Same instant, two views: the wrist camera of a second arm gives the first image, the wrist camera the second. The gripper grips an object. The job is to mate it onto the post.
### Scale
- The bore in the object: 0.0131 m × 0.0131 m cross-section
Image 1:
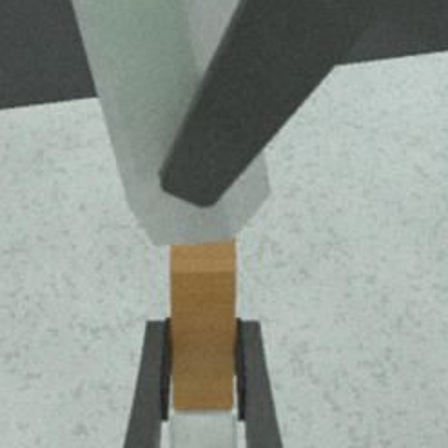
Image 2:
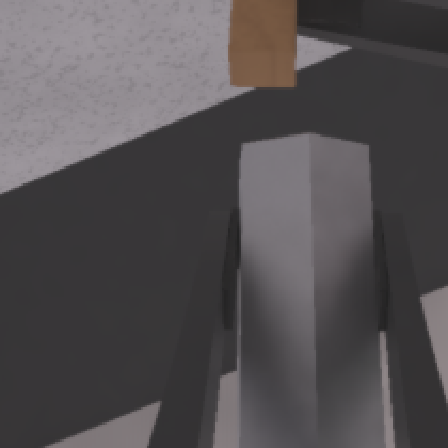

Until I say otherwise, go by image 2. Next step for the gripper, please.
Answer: Tilt the object's rear end 10° nearer to the camera, pivoting on its leading end. Turn it 5° anticlockwise, as seen from its rear end. Shift the object 7.7 mm to the left and 0.6 mm nearer to the camera. Then push it straight on.
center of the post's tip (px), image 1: x=203, y=249
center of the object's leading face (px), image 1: x=199, y=201
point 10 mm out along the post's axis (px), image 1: x=203, y=207
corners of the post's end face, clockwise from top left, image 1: x=171, y=228, x=234, y=228, x=237, y=271, x=169, y=271
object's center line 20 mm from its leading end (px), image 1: x=178, y=105
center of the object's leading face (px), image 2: x=302, y=154
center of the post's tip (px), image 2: x=262, y=70
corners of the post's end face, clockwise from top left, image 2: x=227, y=51, x=296, y=52, x=295, y=87, x=230, y=86
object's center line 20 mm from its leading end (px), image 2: x=304, y=270
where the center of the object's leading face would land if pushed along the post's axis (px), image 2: x=302, y=72
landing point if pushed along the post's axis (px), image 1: x=199, y=276
